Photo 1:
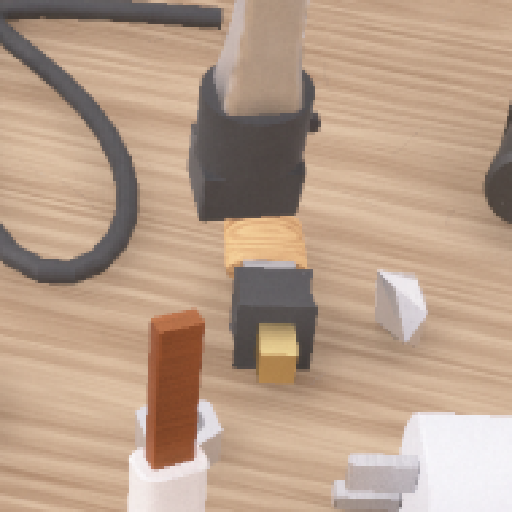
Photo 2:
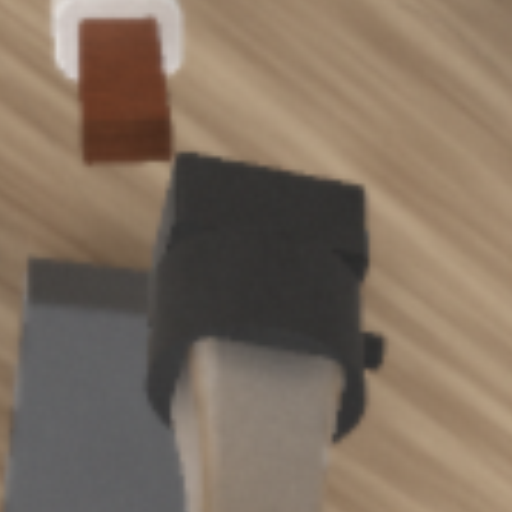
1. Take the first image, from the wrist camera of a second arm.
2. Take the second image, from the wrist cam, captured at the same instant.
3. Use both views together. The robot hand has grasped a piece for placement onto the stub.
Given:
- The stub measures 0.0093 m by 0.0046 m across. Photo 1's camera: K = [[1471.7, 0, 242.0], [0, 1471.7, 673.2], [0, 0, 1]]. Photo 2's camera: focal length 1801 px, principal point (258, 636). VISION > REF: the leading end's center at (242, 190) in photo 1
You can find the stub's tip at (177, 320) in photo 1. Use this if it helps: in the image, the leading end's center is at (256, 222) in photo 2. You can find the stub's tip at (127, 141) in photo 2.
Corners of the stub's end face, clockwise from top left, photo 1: (149, 318), (195, 308), (206, 322), (159, 333)
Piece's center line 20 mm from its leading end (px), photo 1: (256, 102)
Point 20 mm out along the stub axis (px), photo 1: (183, 224)
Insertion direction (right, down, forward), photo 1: [-0.08, 0.65, 0.76]
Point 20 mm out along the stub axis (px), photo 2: (133, 219)
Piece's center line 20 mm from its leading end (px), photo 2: (256, 372)
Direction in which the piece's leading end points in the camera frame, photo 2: [0.00, -0.78, 0.63]
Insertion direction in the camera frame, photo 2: [-0.09, -0.58, 0.81]
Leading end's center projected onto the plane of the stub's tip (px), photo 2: (236, 129)
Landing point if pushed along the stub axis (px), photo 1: (231, 305)
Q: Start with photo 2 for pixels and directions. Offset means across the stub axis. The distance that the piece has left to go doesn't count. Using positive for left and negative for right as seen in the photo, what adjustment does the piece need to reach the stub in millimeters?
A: +11.2 mm
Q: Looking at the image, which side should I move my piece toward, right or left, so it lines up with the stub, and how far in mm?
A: Left, 11.2 mm
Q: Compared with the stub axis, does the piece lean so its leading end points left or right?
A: Right
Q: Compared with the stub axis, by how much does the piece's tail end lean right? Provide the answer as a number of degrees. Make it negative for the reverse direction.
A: -6.6
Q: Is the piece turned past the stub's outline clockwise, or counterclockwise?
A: clockwise
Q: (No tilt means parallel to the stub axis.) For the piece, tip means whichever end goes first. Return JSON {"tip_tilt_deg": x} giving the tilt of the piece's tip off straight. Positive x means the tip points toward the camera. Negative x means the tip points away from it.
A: {"tip_tilt_deg": 14.4}
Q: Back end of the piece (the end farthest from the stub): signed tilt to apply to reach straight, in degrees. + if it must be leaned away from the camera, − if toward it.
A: -14.4°
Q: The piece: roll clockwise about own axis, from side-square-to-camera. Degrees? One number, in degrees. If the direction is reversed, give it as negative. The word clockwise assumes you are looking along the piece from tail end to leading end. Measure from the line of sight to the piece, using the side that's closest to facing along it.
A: 13.0
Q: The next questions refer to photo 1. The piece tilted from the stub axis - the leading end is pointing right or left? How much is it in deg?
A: 2.3 degrees left
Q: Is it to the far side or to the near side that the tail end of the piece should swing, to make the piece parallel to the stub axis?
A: Far side
